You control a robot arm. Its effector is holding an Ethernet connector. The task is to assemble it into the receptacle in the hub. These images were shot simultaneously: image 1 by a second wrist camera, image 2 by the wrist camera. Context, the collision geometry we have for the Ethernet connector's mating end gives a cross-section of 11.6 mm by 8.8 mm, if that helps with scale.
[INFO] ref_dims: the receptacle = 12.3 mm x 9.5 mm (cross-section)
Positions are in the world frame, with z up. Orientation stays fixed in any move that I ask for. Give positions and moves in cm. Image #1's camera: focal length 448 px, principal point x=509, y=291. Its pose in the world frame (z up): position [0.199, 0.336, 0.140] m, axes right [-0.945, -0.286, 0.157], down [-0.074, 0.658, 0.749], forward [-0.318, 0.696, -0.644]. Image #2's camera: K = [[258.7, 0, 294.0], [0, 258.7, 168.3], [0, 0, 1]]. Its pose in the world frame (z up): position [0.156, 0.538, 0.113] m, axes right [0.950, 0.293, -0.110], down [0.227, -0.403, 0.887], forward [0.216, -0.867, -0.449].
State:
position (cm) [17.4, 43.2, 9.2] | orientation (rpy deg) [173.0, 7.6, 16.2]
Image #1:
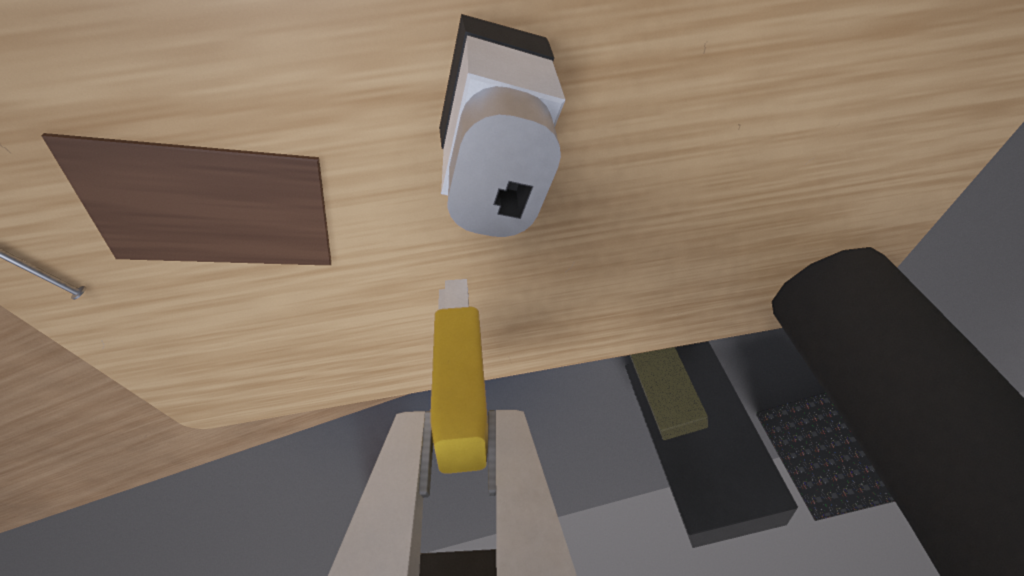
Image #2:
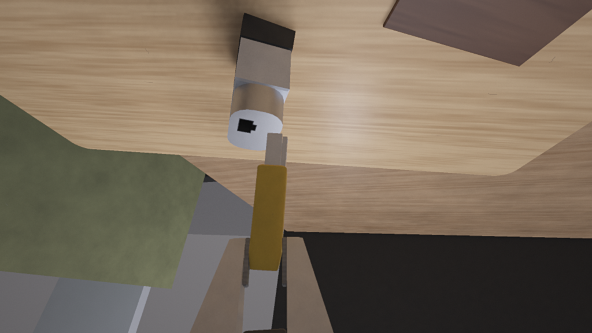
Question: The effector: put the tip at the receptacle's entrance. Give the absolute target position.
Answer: [15.9, 40.7, 7.3]
